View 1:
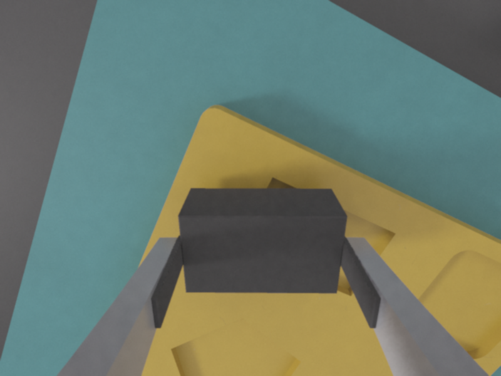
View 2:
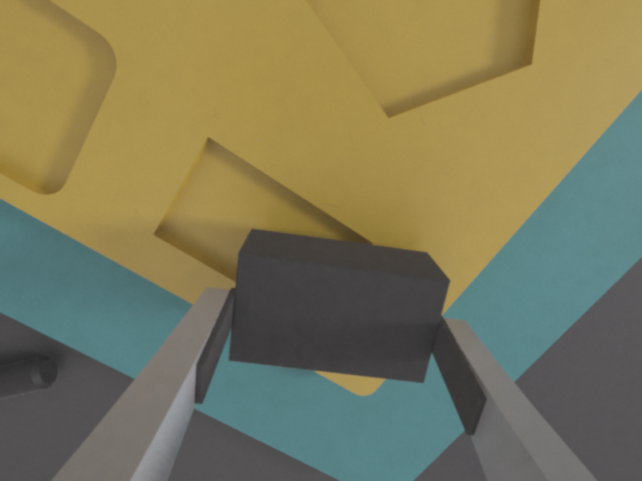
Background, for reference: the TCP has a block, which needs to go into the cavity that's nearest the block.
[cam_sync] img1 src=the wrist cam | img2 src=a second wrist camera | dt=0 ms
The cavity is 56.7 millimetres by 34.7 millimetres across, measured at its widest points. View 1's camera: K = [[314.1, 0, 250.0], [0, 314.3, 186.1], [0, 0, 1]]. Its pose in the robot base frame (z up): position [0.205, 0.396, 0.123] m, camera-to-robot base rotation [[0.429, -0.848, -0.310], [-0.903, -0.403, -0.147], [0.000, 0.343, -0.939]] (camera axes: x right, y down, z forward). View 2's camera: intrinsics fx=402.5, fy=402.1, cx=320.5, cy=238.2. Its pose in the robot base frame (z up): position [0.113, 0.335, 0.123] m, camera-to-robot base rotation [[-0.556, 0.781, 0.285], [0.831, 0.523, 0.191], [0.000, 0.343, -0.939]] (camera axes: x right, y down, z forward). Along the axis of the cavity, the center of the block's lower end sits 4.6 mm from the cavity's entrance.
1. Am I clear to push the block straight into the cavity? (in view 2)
No. Swing the block's rear end 3° away from the camera, pivoting on its leading end. Turn it 25° clockwise, as seen from its rear end. Move the block 0.0227 m left and 0.0106 m towards the camera. Then slide it straight in.
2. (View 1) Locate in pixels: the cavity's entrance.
(314, 241)
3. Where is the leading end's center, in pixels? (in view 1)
(260, 223)
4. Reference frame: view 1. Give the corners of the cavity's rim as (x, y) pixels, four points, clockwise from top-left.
(272, 177), (395, 233), (351, 296), (235, 248)
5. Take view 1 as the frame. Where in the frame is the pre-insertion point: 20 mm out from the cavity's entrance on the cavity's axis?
(325, 269)
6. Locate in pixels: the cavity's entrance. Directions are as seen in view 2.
(263, 238)
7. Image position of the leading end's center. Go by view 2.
(332, 286)
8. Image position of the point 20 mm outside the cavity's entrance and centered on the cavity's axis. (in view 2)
(253, 265)
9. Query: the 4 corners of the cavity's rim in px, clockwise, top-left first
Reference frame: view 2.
(208, 136), (373, 243), (310, 325), (153, 234)
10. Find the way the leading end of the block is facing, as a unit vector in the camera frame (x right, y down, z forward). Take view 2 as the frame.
[-0.02, -0.29, 0.96]
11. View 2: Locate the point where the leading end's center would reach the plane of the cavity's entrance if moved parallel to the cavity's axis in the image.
(332, 279)
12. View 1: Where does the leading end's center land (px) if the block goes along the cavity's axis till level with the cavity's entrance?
(260, 218)
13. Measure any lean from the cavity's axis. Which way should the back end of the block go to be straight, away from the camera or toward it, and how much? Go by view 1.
Toward the camera, 3 degrees.
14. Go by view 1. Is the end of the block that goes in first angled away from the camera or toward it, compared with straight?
toward
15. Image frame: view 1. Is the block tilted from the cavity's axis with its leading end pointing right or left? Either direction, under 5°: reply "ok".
ok
